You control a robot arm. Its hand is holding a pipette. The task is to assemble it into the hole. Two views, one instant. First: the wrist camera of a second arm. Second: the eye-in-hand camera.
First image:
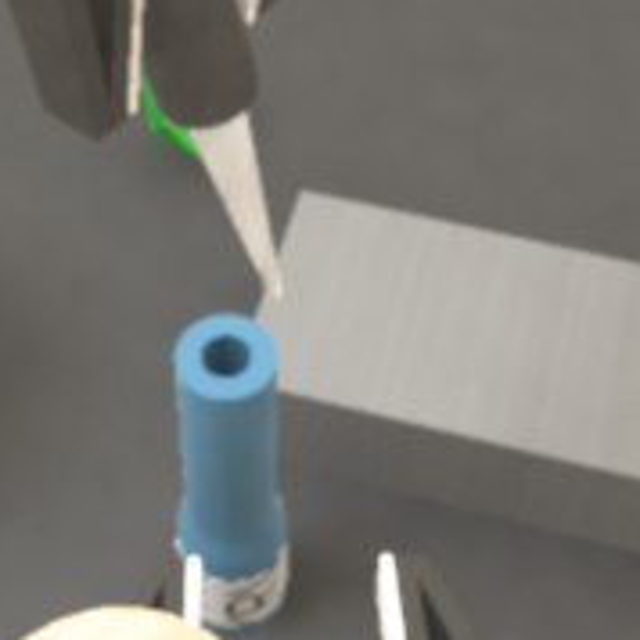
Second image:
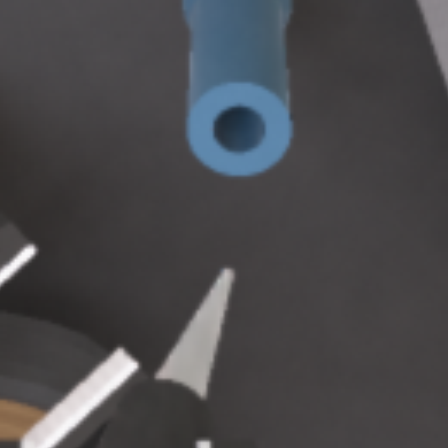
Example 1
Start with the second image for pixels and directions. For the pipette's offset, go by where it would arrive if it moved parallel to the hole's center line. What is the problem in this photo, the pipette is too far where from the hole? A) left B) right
A

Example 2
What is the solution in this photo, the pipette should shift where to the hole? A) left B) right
B

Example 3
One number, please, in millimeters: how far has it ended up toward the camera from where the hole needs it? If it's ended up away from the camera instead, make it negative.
-8.5 mm

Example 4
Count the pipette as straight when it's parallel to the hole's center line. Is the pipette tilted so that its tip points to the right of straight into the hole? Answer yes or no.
yes

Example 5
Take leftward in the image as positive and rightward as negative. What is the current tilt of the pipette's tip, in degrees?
-10°

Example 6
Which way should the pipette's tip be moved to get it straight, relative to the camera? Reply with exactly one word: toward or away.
toward

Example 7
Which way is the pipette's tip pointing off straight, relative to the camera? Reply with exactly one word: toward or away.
away
